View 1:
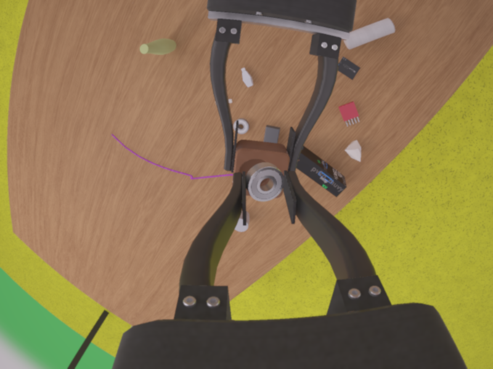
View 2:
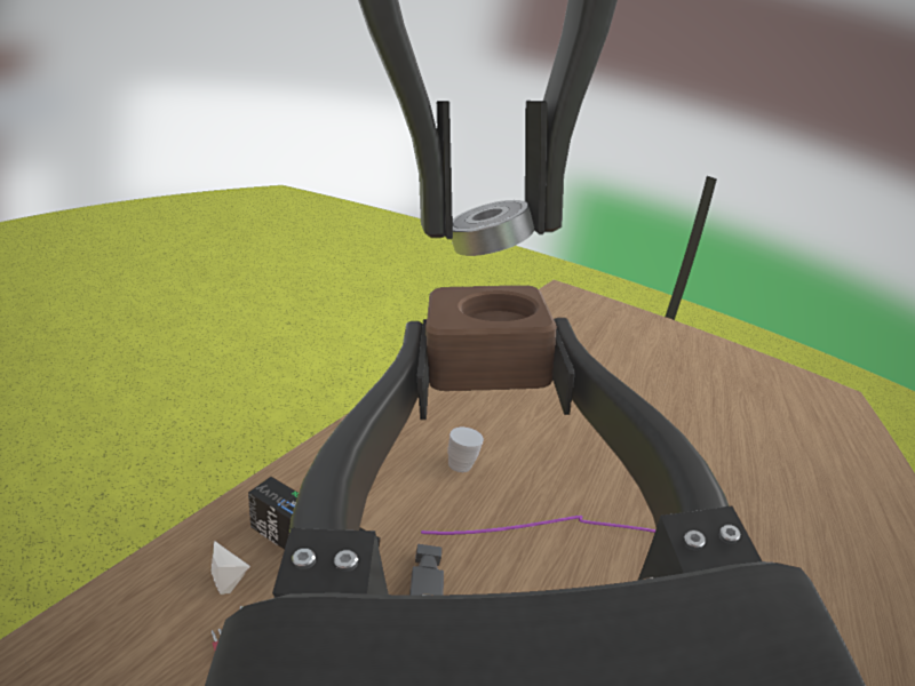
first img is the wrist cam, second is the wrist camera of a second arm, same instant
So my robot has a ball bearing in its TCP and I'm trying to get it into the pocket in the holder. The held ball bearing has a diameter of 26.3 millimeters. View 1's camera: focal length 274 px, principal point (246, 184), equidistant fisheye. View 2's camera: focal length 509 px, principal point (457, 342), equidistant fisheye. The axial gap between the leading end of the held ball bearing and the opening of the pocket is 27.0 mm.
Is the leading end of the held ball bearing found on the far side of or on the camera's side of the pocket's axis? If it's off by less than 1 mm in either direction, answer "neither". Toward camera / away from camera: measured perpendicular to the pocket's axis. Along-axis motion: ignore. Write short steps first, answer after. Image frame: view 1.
View 1: leading end at (262, 179), pocket at (255, 174)
View 2: leading end at (494, 238), pocket at (498, 304)
Let g be the gap along the axis, d the offset away from view 1's camera, and s the offset to the right in view 1
s ≈ 4.7 mm
In view 1 it looks 3.9 mm out along the axis: 0.45 g + 0.89 d - 0.02 s = 3.9
In view 2 it looks 21.2 mm out along the axis: 0.93 g + 0.36 d - 0.12 s = 21.2
Solving: g = 26.9 mm, d = -9.1 mm
Final answer: Camera's side
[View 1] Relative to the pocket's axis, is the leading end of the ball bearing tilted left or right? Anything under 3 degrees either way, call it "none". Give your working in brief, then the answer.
Leading end at (262, 179)
10 mm back along its center line: (267, 186)
If it were straight, that would be at (263, 186)
The difference has a component of 4.1 px right
At about 1.5 px/mm, that's 4.1 / 1.5 = 2.7 mm
Its rear end leans asin(2.7 / 10) = 16° that way, so its leading end points left
Final answer: Left
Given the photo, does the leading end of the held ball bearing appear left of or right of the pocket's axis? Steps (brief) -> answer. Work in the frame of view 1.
Leading end at (262, 179), pocket at (255, 174)
Gap along the axis ≈ 27.0 mm
Pushed straight in, it lands at (260, 163)
Its miss has a component of 5.9 px right
Scale that way ≈ 1.26 px/mm
Offset = 5.9 / 1.26 = 4.7 mm
Final answer: Right
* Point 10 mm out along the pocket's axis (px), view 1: (256, 180)
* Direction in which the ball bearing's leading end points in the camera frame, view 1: [-0.28, -0.44, 0.85]
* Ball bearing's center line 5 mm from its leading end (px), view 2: (489, 223)
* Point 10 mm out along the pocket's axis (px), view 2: (498, 278)
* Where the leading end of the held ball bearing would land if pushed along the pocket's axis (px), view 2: (493, 316)
